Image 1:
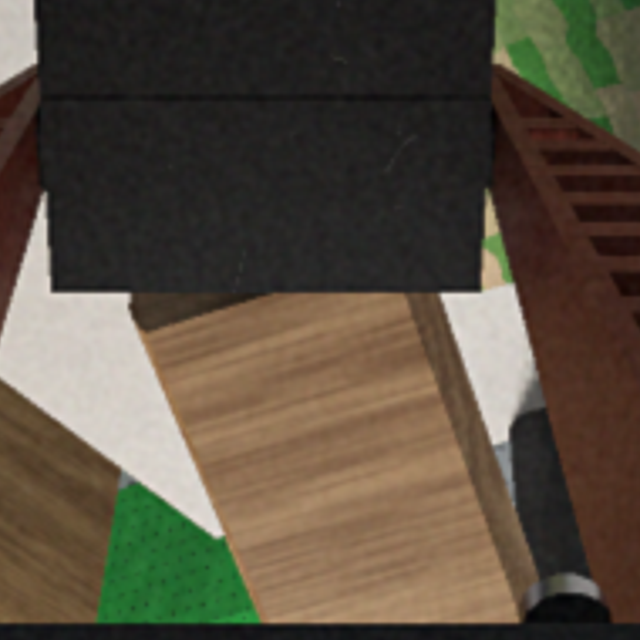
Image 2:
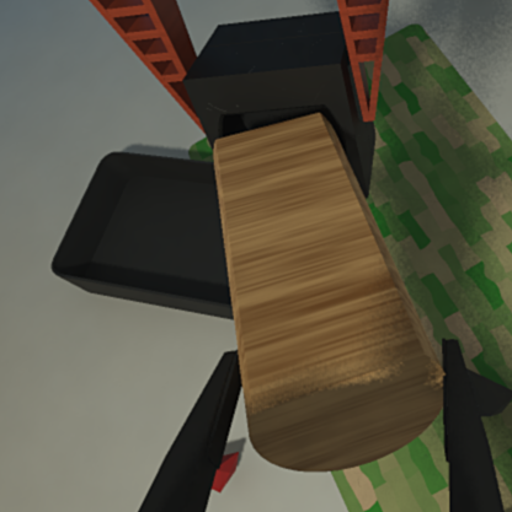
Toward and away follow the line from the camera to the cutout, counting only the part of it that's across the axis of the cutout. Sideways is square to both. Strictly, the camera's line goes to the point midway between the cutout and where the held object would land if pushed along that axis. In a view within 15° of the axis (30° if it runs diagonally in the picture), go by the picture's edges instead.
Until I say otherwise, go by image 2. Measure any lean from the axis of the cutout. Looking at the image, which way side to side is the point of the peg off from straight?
Left
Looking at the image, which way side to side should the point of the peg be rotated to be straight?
Right
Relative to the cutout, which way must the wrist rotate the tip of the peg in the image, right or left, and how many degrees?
Right, 16 degrees
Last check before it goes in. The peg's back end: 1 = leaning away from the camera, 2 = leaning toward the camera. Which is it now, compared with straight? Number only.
2
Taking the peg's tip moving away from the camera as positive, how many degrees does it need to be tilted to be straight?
-11°
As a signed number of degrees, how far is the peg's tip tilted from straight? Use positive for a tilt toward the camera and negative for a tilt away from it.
-11°
